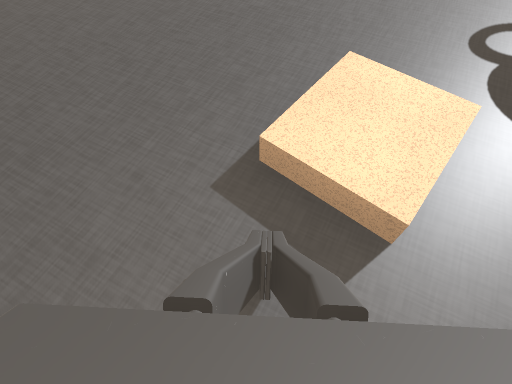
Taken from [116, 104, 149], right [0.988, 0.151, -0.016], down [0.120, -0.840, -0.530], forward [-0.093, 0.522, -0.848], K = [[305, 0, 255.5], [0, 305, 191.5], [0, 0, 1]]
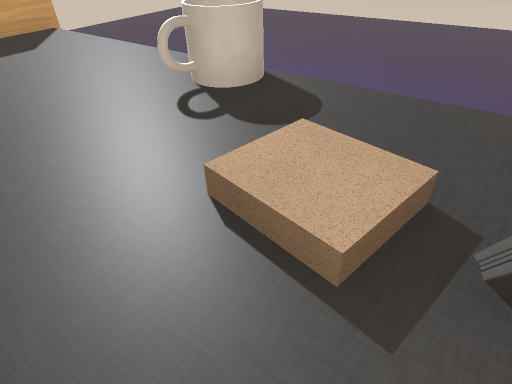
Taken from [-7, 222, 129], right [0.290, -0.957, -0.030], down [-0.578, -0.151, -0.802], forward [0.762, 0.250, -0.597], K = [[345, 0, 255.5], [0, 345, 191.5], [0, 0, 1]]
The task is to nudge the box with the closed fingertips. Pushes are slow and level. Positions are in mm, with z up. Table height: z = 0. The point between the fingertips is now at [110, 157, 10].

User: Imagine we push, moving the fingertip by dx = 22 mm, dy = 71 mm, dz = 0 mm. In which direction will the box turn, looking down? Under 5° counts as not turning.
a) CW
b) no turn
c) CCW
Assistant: a

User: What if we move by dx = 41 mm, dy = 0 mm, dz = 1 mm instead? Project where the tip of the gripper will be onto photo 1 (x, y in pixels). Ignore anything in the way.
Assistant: [353, 263]

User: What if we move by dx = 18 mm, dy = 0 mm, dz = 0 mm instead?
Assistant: [304, 257]

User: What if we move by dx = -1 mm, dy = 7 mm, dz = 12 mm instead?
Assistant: [266, 227]

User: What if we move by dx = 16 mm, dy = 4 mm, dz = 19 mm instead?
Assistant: [304, 231]
